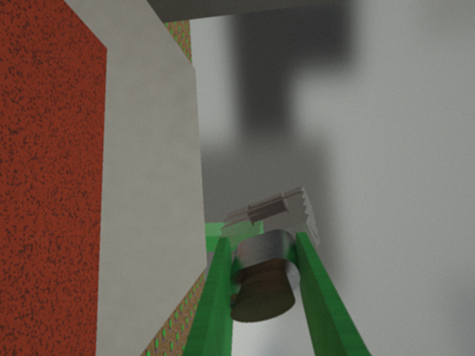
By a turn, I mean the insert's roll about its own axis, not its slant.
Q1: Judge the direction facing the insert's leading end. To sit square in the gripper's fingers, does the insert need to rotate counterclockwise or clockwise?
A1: Counterclockwise
